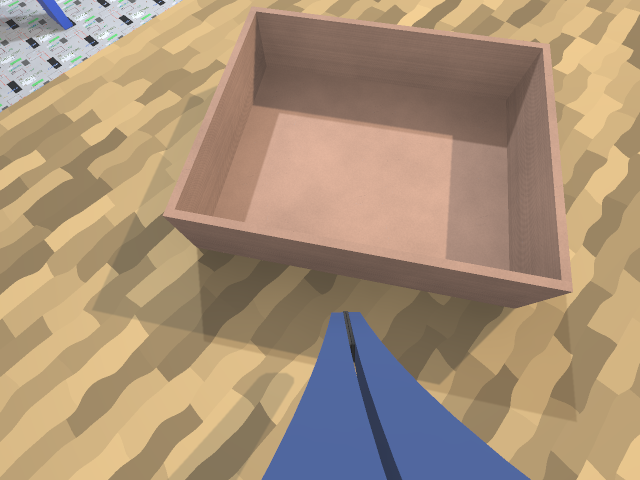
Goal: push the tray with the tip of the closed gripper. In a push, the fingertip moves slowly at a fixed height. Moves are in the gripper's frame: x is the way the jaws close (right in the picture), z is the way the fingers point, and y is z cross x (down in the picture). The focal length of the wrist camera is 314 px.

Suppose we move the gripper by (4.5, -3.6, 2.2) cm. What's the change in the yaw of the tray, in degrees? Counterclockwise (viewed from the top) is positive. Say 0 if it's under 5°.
14

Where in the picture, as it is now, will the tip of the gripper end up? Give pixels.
(436, 226)
